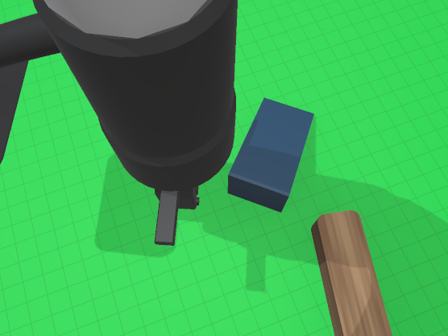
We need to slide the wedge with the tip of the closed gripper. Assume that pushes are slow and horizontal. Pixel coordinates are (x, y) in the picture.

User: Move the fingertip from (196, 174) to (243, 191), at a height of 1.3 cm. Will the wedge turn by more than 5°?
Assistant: Yes
